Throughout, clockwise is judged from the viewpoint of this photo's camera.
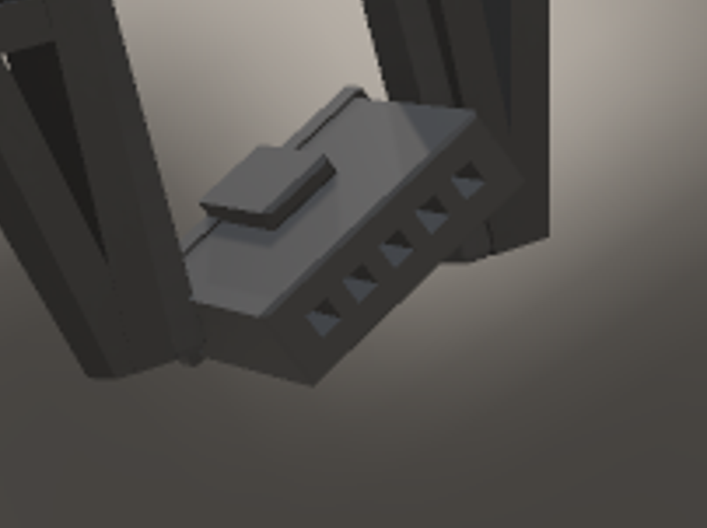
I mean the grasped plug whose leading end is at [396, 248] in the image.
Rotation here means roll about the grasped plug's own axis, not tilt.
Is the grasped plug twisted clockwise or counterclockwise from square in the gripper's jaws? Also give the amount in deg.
Counterclockwise, 25 deg
